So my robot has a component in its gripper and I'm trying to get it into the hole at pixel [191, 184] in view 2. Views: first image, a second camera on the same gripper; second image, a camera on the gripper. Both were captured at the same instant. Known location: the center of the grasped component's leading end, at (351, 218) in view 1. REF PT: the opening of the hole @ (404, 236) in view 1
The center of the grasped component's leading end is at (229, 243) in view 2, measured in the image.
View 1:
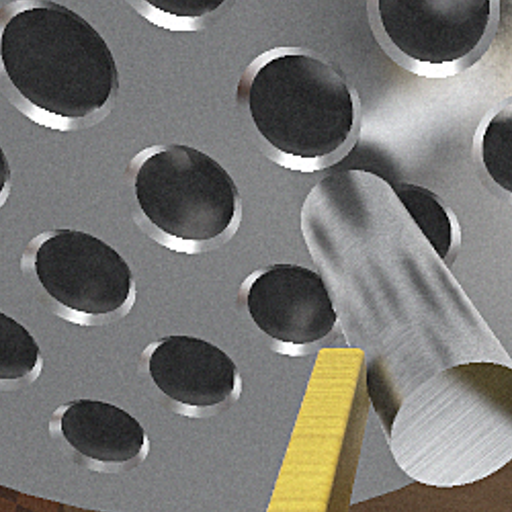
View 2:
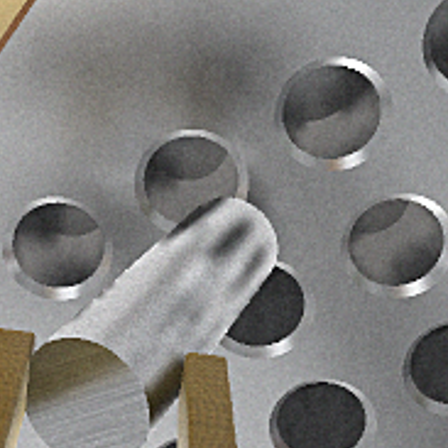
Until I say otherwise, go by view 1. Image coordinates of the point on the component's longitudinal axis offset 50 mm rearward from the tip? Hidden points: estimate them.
(421, 347)
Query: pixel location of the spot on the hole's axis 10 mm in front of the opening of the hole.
(399, 258)
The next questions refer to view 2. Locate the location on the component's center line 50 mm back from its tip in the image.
(138, 343)
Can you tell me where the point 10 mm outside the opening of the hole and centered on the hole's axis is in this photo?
(192, 199)
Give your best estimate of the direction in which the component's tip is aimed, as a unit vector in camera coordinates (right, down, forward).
[0.40, -0.23, 0.89]
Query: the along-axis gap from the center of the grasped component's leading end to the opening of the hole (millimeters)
9.7 mm
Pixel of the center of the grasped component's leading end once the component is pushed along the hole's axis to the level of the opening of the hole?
(227, 226)
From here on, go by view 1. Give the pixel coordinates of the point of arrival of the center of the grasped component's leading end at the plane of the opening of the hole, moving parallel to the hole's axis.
(358, 199)
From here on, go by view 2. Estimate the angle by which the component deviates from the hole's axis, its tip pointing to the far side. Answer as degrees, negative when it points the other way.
5
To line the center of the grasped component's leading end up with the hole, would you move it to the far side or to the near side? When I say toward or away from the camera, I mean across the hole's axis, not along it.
Near side
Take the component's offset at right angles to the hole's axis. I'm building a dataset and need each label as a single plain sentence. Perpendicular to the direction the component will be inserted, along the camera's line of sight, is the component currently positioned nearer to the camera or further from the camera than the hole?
It is positioned further from the camera.
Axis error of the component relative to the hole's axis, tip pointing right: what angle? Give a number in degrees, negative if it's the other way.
20
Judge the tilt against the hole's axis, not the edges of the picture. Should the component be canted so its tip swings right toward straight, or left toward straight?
Left
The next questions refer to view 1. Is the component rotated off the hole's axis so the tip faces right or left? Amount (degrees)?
Left, 19°
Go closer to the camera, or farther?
Farther.
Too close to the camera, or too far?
Too close.
